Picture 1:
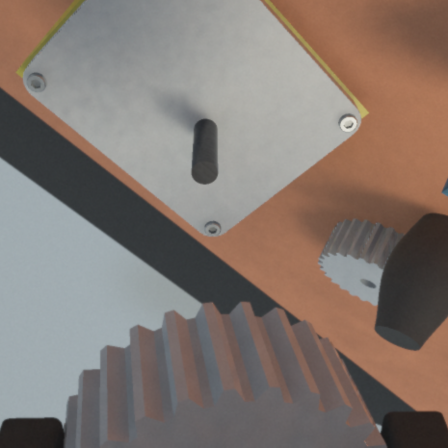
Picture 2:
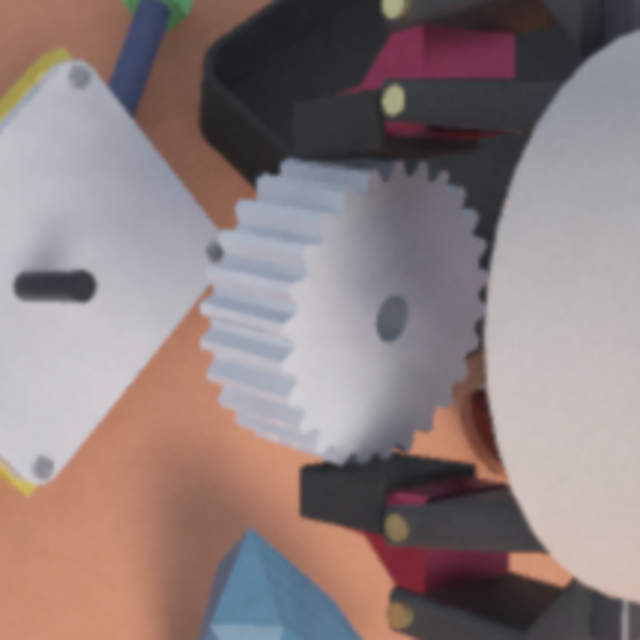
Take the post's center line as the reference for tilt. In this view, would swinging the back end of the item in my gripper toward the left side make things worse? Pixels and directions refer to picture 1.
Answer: No
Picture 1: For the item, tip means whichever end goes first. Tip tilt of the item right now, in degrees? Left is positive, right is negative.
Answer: +9°
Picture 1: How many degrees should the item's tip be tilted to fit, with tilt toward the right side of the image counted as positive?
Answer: 9°
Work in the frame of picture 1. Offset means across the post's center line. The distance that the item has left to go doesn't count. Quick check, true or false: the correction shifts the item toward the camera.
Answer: True
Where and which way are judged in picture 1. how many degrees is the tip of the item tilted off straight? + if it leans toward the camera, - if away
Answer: -7°
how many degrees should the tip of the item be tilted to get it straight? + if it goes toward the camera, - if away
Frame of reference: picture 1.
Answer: +7°
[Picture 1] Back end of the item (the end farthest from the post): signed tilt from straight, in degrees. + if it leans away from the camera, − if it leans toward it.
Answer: -7°
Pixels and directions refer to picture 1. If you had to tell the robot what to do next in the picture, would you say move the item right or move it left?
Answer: I'd say move it left.
